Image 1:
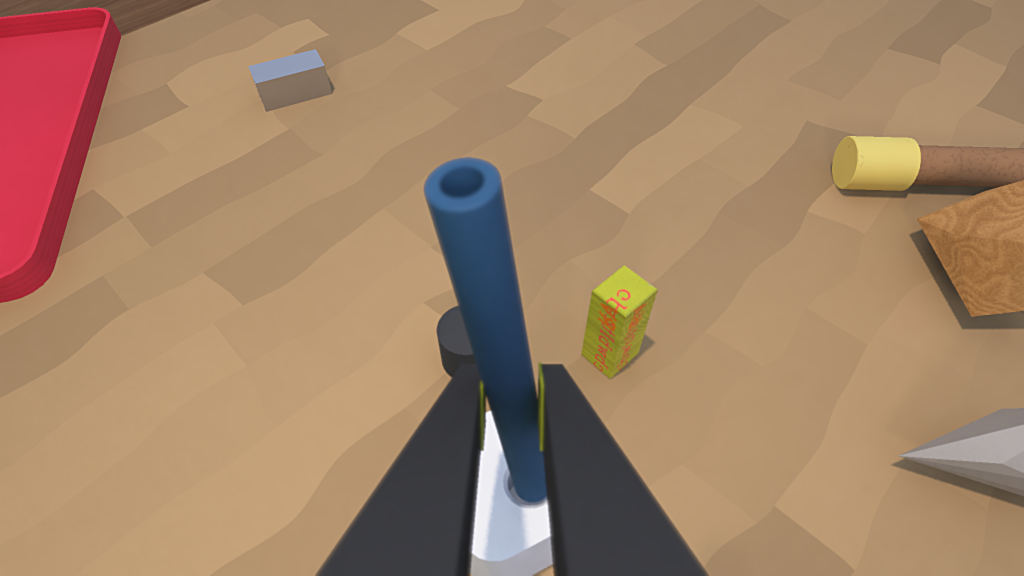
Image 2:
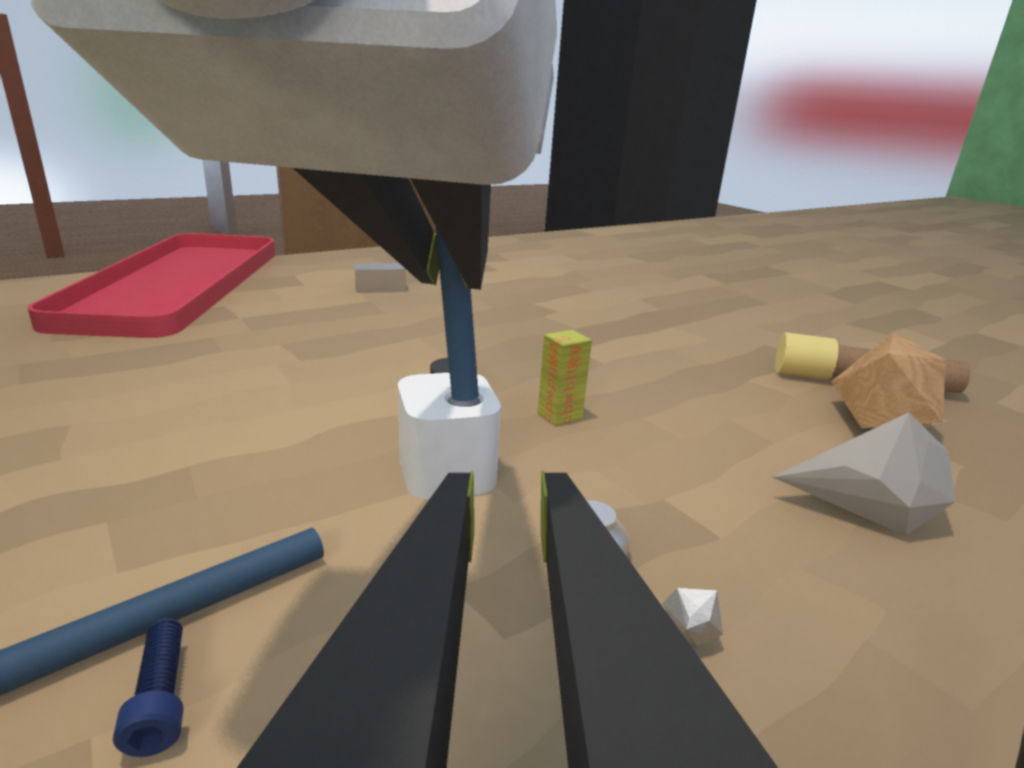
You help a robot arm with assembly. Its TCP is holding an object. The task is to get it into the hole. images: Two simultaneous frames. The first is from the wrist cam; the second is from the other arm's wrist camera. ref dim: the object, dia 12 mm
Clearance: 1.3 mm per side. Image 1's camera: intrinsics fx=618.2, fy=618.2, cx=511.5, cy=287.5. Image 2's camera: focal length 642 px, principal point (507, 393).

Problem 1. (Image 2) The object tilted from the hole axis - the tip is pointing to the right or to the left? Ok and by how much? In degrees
6° right
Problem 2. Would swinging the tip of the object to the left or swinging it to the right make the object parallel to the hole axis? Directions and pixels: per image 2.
Left
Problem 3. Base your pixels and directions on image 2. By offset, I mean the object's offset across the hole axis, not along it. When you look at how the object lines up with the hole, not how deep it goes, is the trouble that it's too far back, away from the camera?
No
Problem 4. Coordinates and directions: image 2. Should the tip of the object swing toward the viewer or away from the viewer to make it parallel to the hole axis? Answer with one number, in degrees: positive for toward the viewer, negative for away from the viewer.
-2
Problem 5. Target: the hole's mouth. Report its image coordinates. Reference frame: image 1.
(530, 481)
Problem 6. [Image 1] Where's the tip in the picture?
(532, 483)
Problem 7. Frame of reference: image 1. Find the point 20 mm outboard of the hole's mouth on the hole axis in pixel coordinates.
(531, 456)
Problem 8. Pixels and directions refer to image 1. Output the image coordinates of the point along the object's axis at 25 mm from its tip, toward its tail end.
(525, 451)
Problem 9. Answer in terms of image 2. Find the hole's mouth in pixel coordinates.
(464, 398)
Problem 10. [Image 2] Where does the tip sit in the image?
(465, 395)
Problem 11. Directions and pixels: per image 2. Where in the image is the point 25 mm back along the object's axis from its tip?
(460, 341)
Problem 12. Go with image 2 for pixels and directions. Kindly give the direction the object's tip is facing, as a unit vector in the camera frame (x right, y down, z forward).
[0.05, 0.91, 0.41]
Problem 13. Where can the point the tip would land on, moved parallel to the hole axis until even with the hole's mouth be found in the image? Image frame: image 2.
(465, 399)
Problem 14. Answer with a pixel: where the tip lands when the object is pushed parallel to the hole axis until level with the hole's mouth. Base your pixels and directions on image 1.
(532, 485)
